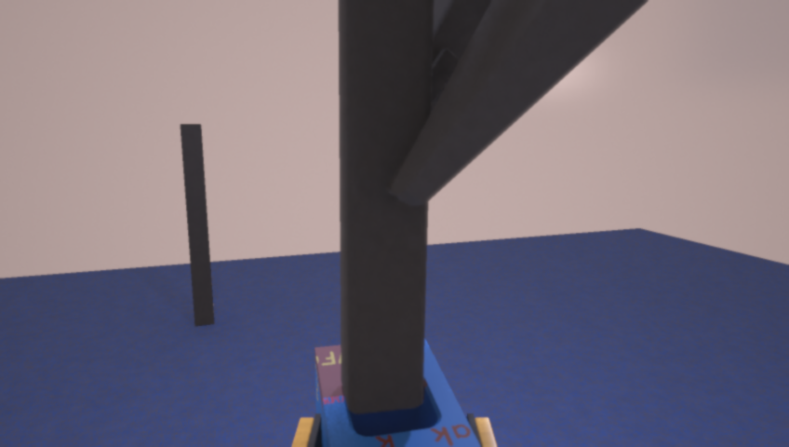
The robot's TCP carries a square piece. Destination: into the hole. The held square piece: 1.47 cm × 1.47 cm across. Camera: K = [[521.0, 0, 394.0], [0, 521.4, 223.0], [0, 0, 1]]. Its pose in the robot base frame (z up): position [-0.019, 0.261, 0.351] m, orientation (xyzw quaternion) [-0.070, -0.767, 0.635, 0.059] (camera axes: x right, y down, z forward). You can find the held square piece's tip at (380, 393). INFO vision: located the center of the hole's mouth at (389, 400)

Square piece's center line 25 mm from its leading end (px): (381, 274)
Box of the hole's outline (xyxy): [342, 370, 442, 436]
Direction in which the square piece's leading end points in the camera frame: [-0.01, 0.98, 0.20]
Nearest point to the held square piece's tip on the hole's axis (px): (390, 395)
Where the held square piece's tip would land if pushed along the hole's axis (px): (380, 398)

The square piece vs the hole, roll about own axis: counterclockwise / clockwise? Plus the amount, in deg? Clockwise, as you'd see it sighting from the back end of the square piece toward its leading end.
1.1° clockwise

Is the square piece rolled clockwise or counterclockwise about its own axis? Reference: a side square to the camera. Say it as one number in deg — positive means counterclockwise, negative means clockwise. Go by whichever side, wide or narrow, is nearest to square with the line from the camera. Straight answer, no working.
11.2

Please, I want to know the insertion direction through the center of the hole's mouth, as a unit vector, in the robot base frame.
[0.00, -0.17, -0.98]

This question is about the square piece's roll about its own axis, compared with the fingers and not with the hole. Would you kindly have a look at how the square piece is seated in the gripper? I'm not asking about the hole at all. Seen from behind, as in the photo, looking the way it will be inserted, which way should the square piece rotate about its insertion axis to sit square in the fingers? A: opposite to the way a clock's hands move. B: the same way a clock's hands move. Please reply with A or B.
A

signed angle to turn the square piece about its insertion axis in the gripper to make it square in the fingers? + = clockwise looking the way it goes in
-7.4°

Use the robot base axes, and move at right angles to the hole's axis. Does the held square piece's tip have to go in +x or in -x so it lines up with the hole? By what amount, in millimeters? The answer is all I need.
1.8 mm -x

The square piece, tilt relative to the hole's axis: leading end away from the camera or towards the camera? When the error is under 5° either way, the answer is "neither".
Towards

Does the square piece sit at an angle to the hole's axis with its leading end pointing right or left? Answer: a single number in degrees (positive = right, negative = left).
1.1

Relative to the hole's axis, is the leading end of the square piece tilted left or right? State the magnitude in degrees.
1.1° right

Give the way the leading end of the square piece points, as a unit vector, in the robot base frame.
[0.01, -0.02, -1.00]

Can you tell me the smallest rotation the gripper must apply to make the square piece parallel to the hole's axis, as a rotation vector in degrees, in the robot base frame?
[-9, 1, 0]

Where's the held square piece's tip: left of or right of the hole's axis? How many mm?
2.0 mm left

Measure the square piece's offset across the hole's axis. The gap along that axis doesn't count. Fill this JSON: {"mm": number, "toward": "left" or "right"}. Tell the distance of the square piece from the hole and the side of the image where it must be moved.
{"mm": 2.0, "toward": "right"}
